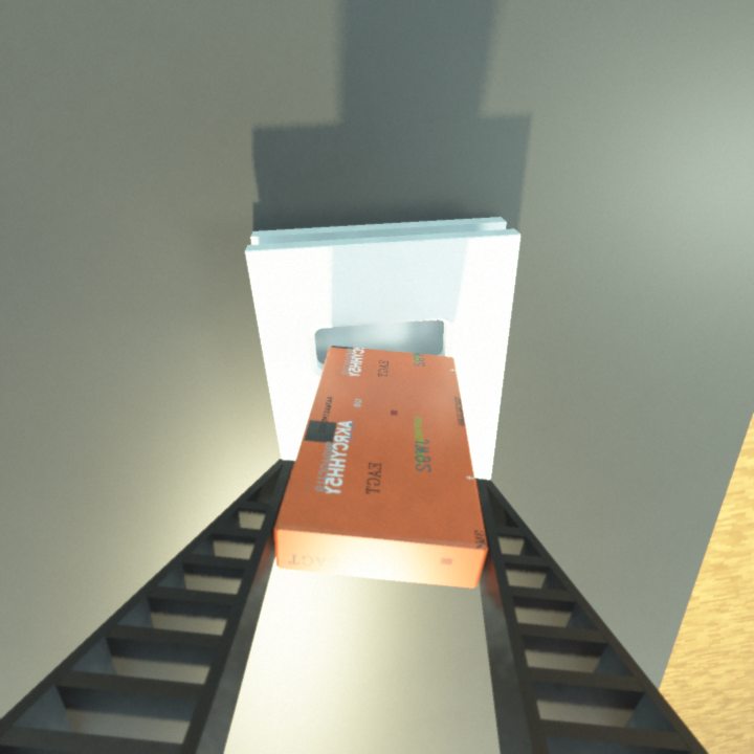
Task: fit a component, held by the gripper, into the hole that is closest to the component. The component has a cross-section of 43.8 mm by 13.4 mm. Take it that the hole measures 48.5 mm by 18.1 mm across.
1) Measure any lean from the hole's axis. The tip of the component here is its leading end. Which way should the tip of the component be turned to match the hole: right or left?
Left
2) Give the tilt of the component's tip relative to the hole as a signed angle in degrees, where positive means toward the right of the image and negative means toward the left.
+7.9°
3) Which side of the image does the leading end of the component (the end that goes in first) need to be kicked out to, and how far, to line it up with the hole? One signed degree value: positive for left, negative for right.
7.9°
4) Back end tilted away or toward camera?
toward
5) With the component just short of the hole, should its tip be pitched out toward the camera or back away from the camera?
Out toward the camera
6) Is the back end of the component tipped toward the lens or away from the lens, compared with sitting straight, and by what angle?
Toward the lens, 3.8°
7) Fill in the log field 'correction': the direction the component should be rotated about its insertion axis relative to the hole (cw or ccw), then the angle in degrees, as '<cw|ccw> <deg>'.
ccw 6.3
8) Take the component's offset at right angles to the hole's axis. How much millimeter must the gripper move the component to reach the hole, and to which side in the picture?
2 mm to the left
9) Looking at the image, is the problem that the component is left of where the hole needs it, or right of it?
It's right of it.
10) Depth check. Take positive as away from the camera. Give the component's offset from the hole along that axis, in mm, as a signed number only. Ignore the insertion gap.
+3
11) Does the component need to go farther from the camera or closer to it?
Closer to the camera, by 3 mm.
